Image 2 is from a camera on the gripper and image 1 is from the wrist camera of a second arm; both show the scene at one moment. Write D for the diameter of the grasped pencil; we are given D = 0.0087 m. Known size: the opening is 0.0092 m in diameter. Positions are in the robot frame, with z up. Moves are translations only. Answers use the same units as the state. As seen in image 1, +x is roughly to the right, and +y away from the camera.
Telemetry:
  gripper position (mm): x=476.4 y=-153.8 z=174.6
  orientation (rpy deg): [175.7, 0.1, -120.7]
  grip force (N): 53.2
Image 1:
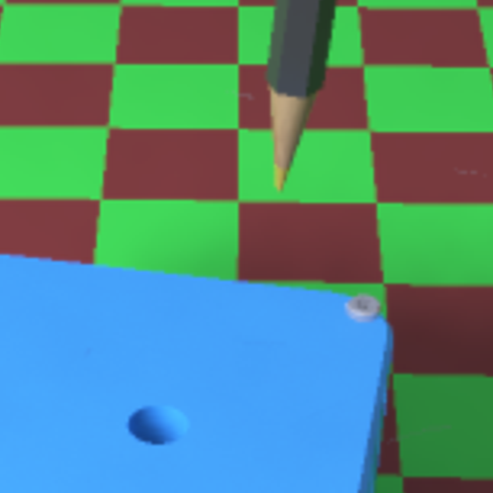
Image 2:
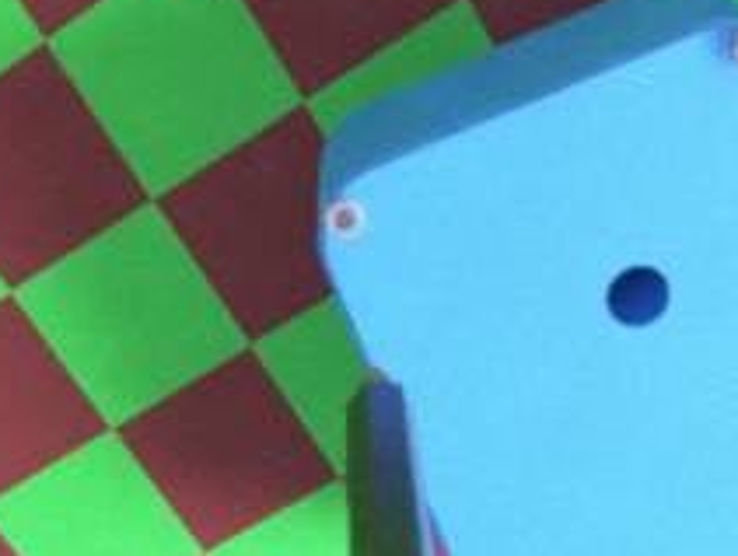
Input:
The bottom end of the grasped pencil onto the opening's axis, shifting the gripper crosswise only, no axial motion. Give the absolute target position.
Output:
x=460.0 y=-188.0 z=174.6
